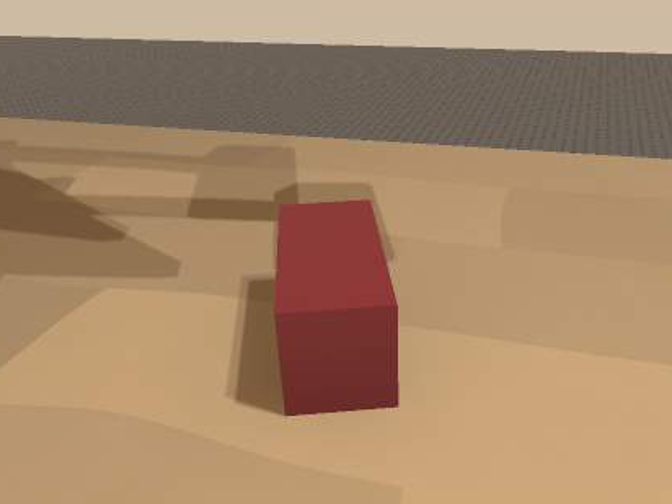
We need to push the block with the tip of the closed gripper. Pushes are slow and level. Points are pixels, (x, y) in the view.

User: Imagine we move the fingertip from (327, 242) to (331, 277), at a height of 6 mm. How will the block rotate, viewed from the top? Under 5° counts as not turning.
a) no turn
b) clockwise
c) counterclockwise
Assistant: a
